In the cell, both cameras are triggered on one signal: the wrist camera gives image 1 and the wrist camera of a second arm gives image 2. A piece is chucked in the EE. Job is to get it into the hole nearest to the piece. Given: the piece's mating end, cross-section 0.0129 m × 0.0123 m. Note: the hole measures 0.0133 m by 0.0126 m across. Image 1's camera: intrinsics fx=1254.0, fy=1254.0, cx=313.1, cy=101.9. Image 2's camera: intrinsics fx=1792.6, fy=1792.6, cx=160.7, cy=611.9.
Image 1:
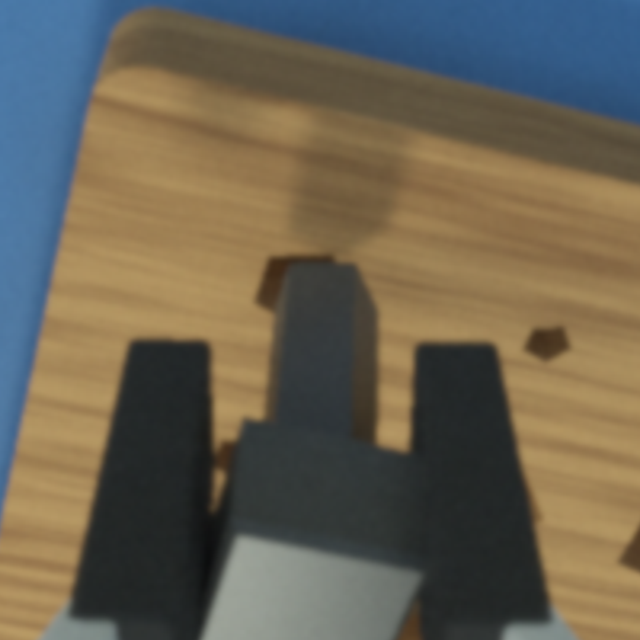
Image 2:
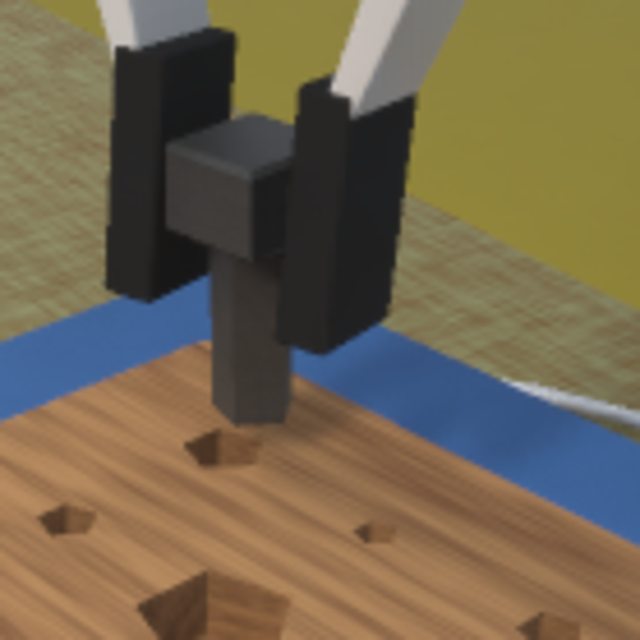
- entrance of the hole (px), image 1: [302, 289]
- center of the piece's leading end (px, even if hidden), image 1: [325, 294]
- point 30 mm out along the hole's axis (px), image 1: [296, 468]
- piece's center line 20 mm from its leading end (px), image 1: [318, 415]
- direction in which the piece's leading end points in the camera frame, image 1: [0.04, -0.53, 0.85]
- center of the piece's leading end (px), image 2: [254, 410]
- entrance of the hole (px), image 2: [224, 449]
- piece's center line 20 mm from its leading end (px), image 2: [253, 295]
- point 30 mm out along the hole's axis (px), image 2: [227, 277]
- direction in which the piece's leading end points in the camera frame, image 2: [0.04, 0.82, 0.57]
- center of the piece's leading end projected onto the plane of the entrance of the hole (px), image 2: [253, 443]
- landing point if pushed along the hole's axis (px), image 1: [325, 263]
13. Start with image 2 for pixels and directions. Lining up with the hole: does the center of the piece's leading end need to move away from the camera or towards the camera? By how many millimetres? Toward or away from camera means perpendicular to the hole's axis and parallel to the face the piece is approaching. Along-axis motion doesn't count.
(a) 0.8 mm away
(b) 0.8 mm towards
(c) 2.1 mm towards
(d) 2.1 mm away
c
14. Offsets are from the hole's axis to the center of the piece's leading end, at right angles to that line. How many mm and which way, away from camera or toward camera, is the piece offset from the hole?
2.1 mm away from the camera.
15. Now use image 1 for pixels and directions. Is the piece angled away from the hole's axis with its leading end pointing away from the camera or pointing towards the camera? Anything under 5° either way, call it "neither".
neither
